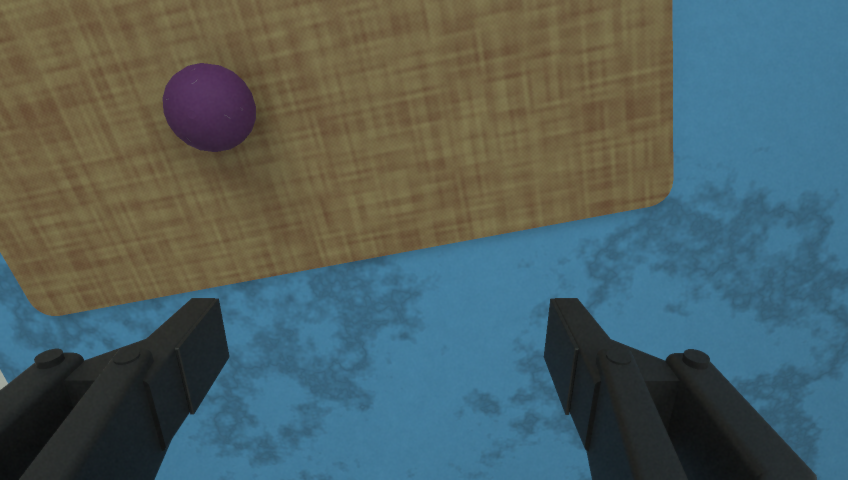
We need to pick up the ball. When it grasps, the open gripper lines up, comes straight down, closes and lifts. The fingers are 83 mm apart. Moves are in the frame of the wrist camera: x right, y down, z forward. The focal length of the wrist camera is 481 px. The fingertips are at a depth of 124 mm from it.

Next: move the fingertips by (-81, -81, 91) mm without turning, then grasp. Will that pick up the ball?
Yes

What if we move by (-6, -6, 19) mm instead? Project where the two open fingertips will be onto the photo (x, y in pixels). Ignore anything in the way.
(229, 294) and (508, 294)

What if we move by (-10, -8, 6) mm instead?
(197, 294) and (504, 294)
